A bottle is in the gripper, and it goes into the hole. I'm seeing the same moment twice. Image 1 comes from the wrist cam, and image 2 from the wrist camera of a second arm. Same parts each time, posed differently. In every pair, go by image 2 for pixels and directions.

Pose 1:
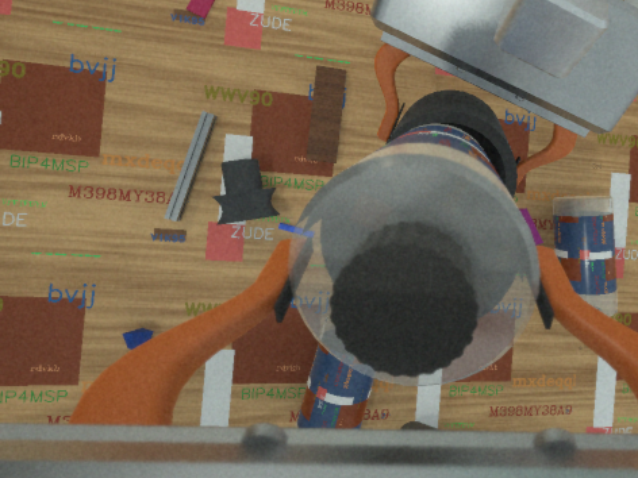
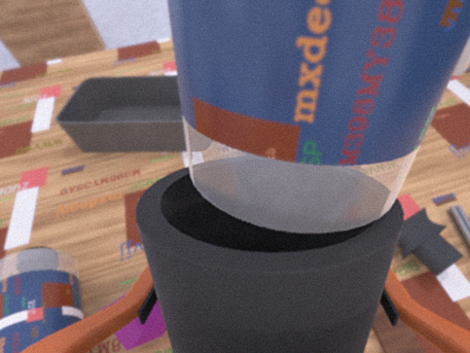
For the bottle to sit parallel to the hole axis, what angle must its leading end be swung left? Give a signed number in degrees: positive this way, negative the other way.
-4.1
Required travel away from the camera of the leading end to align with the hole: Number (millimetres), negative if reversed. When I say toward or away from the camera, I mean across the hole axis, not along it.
0.9
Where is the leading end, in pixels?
(292, 172)
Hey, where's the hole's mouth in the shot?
(271, 190)

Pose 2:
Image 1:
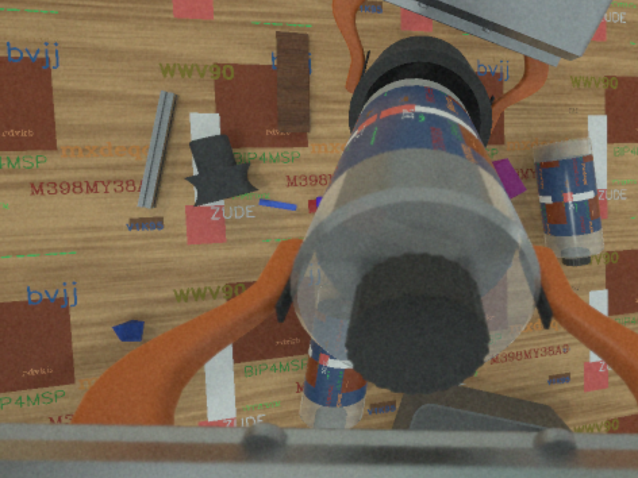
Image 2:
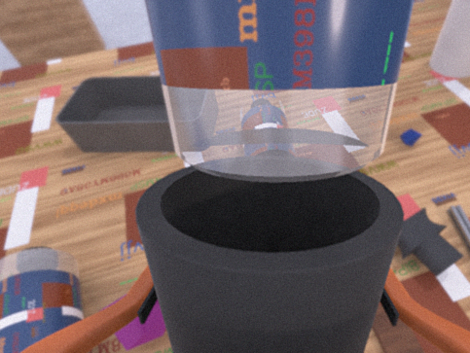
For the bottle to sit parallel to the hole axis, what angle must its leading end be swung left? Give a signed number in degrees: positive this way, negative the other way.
1.7
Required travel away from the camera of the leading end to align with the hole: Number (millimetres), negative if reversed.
-2.9
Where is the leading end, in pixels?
(278, 147)
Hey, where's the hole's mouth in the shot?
(271, 190)

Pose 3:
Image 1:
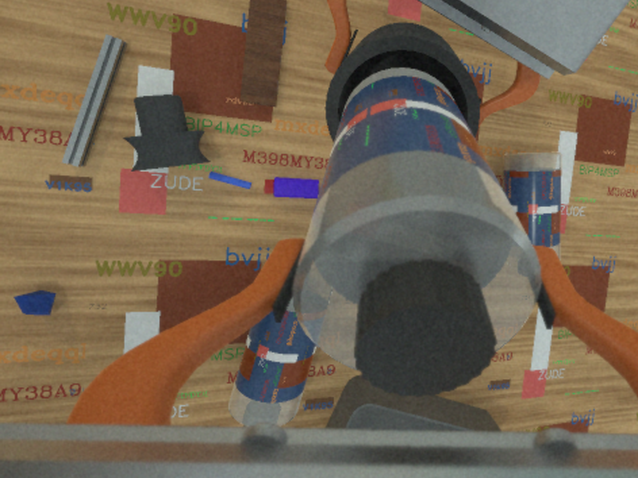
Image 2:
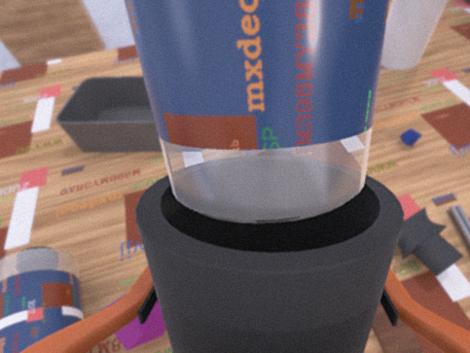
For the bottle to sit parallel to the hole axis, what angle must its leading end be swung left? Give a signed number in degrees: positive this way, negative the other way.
3.5
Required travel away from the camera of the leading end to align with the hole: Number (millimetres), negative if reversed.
-3.6
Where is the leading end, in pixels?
(269, 180)
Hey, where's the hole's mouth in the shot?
(271, 190)
